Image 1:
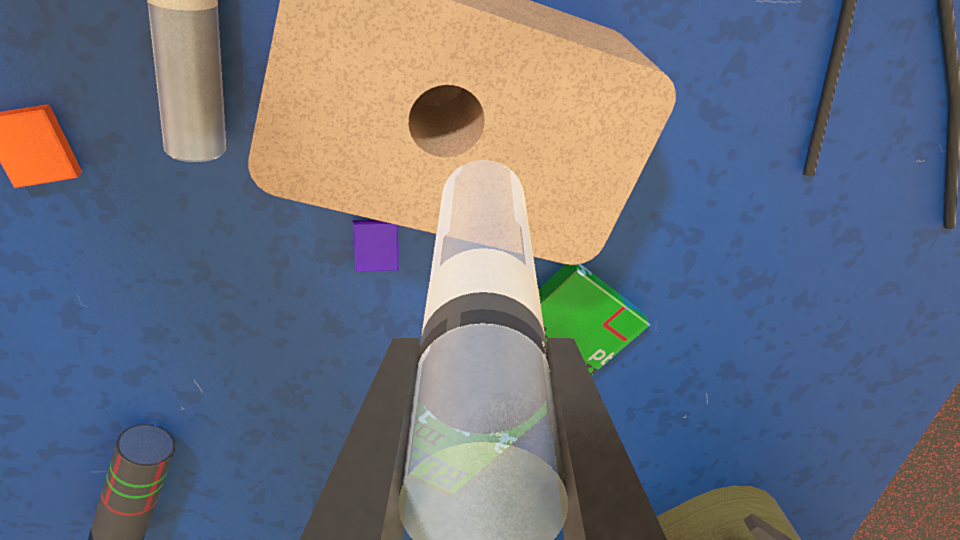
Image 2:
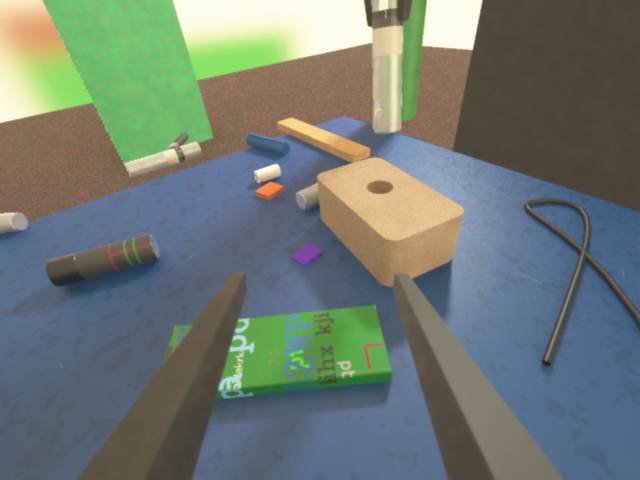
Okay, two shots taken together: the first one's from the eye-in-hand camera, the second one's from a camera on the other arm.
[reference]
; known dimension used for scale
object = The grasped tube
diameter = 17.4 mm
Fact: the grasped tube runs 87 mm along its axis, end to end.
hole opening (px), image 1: (446, 122)
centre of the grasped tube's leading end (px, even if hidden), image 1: (483, 197)
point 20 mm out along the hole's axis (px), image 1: (455, 153)
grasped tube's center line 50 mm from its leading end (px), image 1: (483, 320)
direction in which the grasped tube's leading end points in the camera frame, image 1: [0.00, -0.45, 0.89]
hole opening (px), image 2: (379, 187)
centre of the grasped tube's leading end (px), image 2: (387, 131)
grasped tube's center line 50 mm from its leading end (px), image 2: (387, 42)
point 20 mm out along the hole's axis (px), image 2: (381, 162)
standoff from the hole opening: 43 mm
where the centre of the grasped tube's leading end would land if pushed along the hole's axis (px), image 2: (383, 188)
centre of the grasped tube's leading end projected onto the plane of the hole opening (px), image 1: (460, 121)
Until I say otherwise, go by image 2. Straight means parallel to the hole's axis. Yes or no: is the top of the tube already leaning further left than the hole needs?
yes
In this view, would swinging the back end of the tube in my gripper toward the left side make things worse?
Yes
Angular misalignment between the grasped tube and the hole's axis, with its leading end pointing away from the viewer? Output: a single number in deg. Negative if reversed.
-10
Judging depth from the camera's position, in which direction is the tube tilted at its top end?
Away from the camera's position
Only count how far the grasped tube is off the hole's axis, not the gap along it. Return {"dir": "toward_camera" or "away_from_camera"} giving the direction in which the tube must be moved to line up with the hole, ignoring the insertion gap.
{"dir": "away_from_camera"}
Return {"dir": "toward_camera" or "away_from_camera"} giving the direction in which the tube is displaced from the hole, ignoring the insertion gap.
{"dir": "toward_camera"}
